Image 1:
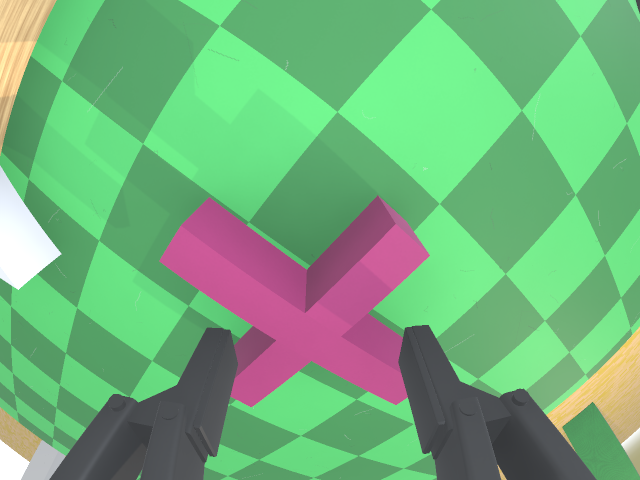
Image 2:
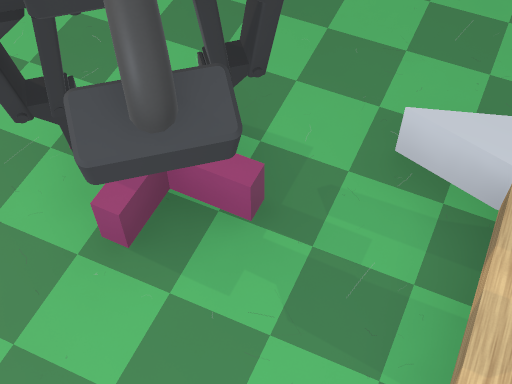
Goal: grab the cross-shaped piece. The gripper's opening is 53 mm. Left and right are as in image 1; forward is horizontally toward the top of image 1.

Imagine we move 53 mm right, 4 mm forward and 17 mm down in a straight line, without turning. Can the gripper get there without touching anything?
No
